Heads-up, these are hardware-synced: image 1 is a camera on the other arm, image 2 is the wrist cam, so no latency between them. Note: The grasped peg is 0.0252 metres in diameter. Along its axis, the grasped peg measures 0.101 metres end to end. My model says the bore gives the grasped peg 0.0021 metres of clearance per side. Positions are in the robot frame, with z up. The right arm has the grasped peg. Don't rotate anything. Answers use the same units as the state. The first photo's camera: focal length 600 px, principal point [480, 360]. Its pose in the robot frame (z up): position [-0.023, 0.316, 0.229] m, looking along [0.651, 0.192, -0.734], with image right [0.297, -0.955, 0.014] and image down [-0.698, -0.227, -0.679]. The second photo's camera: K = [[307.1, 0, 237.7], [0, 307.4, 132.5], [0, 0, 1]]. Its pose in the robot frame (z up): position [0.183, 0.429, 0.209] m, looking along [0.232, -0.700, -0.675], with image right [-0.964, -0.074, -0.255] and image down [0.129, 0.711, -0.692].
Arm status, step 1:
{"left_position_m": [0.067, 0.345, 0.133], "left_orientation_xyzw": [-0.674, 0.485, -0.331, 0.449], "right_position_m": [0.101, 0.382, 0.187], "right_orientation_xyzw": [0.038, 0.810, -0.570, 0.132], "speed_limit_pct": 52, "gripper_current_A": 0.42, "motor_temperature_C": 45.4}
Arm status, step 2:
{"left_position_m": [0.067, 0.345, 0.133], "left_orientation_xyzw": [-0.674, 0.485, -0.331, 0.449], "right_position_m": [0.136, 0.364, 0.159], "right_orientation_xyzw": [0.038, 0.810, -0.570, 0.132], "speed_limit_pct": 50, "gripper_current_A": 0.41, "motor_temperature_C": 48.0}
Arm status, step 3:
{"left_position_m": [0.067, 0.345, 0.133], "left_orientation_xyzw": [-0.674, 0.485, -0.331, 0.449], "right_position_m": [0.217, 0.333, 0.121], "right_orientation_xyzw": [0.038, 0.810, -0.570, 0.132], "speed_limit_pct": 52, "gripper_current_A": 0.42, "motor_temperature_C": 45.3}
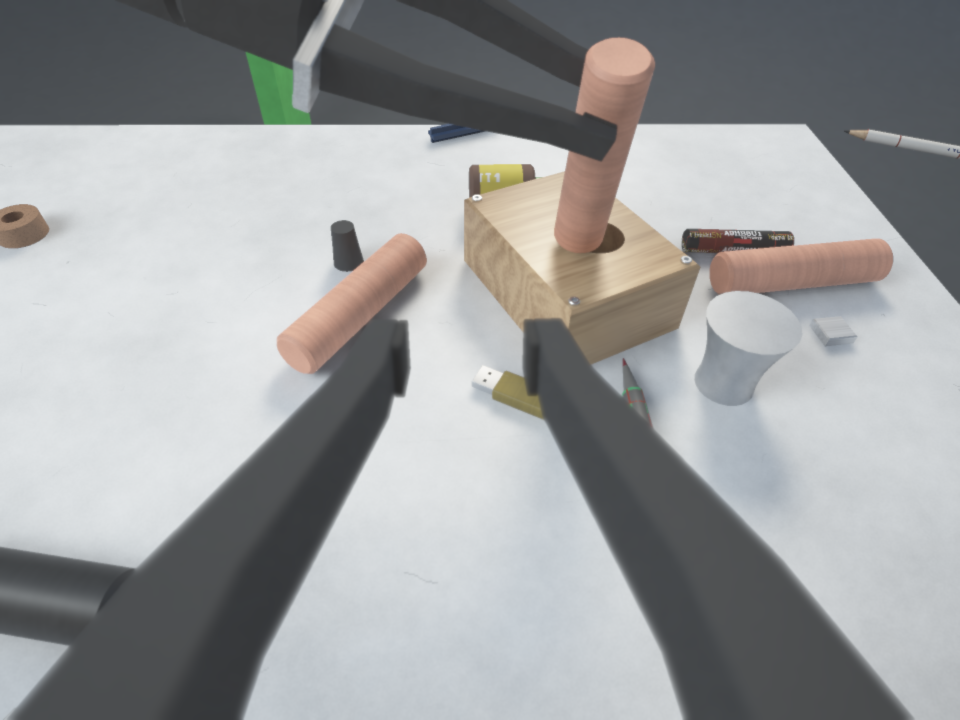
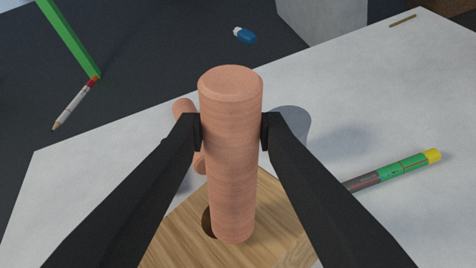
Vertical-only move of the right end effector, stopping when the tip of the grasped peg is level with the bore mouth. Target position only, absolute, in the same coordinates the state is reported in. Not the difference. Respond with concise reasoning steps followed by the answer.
Now at [0.217, 0.333, 0.121]
Move by [0.000, 0.000, -0.004]
x: 0.217 + 0.000 = 0.217
y: 0.333 + 0.000 = 0.333
z: 0.121 - 0.004 = 0.117
Answer: [0.217, 0.333, 0.117]
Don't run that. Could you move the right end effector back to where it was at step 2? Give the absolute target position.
[0.136, 0.364, 0.159]
